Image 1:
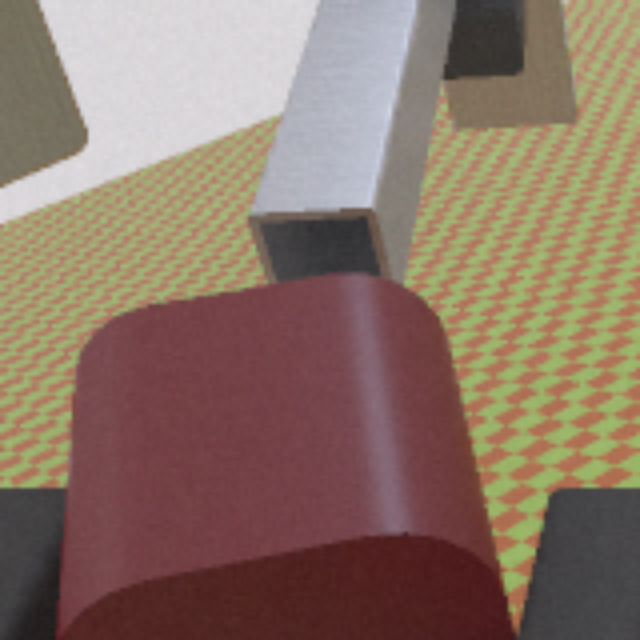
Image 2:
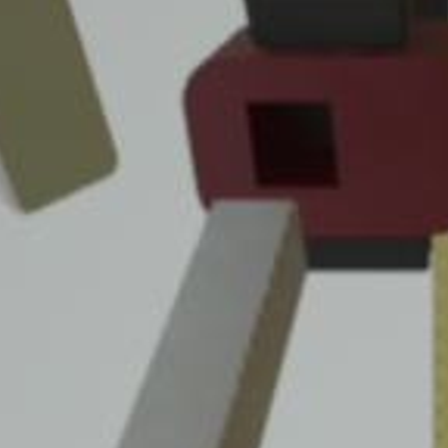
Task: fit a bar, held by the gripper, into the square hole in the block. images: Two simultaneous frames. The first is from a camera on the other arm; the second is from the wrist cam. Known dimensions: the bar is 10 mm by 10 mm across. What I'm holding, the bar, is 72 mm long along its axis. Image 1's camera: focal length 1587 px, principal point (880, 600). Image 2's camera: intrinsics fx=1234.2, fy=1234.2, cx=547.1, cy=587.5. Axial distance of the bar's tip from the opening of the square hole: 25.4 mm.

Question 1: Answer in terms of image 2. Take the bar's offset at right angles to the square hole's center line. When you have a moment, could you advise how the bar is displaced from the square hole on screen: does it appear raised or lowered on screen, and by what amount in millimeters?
Lowered, 4 mm
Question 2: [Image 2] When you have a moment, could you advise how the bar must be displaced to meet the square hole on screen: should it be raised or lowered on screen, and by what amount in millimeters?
Raised, 4 mm
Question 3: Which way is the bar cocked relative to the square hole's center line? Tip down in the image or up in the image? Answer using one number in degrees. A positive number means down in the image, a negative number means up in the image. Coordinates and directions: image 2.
-12
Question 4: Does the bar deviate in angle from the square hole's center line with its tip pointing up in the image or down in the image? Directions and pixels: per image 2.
up
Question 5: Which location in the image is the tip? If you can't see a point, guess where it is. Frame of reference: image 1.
(325, 265)
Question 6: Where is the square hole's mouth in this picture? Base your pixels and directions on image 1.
(288, 462)
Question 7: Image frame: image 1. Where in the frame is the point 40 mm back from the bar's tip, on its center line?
(381, 44)
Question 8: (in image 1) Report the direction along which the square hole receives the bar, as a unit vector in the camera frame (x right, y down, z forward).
[0.31, 0.66, -0.68]
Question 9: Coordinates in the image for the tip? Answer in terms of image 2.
(261, 238)
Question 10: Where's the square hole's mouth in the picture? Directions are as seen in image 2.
(293, 145)
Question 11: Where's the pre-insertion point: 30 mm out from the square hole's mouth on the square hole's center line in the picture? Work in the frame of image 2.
(247, 215)
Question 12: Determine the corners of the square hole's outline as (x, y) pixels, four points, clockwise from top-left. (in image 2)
(244, 101), (330, 100), (339, 187), (256, 188)
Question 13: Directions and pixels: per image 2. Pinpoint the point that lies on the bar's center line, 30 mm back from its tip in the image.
(211, 390)
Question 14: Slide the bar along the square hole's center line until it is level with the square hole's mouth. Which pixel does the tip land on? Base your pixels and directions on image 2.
(297, 176)
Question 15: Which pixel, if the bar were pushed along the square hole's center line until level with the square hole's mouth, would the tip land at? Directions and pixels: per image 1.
(350, 452)
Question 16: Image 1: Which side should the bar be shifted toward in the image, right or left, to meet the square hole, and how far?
Left, 4 mm
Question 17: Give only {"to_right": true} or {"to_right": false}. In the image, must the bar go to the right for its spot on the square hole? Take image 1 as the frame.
{"to_right": false}
